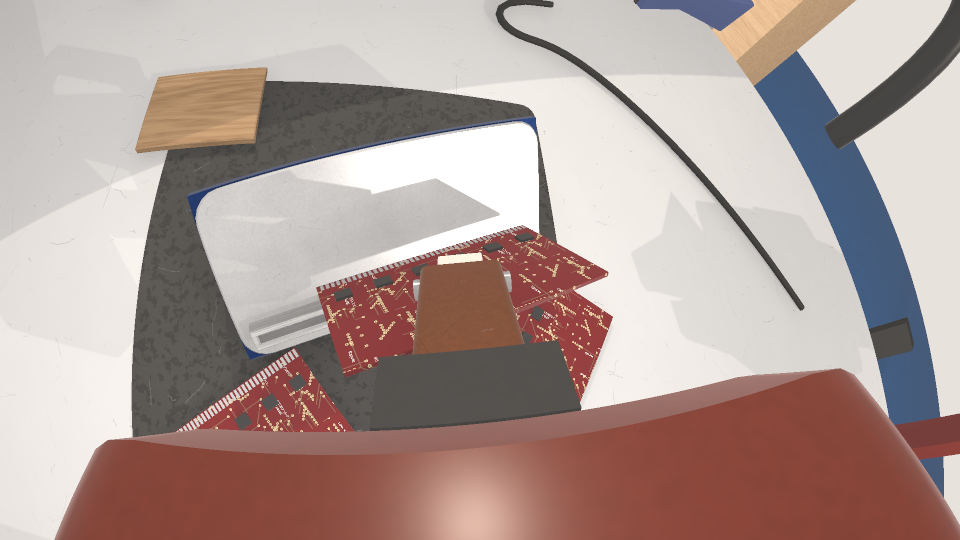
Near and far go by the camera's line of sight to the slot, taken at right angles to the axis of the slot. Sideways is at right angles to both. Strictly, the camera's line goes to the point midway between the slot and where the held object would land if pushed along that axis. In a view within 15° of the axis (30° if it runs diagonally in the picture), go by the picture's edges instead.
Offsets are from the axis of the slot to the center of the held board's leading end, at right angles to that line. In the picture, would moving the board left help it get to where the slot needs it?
Yes
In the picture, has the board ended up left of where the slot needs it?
No
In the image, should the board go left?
Yes
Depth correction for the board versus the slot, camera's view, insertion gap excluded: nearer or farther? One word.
farther
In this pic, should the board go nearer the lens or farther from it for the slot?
Farther
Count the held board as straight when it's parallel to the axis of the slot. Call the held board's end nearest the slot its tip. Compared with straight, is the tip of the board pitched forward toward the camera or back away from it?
The tip is pitched back away from the camera.
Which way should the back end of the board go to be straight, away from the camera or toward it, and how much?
Away from the camera, 2 degrees.
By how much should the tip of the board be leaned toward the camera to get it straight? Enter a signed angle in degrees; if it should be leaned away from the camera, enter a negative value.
2°
